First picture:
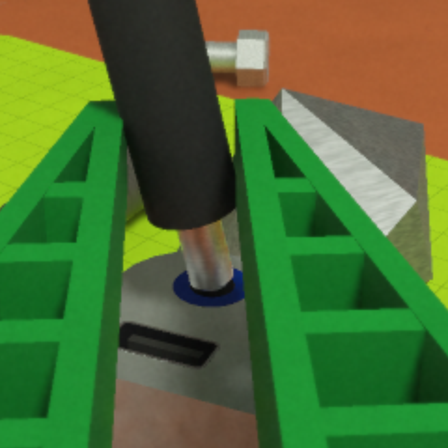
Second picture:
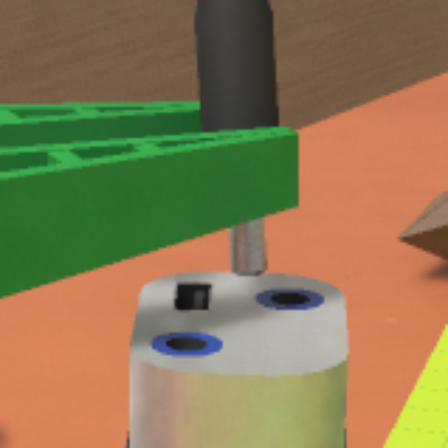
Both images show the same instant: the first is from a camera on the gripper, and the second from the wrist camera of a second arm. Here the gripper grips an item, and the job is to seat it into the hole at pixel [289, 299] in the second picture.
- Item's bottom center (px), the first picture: (213,282)
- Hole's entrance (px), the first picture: (212,285)
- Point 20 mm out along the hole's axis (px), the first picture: (211,146)
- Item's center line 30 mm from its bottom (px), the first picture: (156,59)
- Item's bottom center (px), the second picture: (249,275)
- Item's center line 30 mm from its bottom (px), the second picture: (236,71)
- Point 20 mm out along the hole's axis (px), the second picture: (294,170)
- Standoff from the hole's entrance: 5 mm
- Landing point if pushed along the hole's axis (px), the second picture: (248,304)
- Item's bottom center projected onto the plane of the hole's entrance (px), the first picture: (213,314)

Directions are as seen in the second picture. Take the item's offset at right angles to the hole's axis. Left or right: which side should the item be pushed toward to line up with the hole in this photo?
right

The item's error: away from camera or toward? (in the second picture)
Toward the camera.

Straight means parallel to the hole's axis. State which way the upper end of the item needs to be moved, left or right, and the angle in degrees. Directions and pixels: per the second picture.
Right, 5 degrees

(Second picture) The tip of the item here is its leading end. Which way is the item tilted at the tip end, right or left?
Right

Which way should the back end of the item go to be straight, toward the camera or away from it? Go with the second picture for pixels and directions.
Toward the camera, by 11°.

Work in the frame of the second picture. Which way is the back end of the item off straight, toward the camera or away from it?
Away from the camera, by 11°.
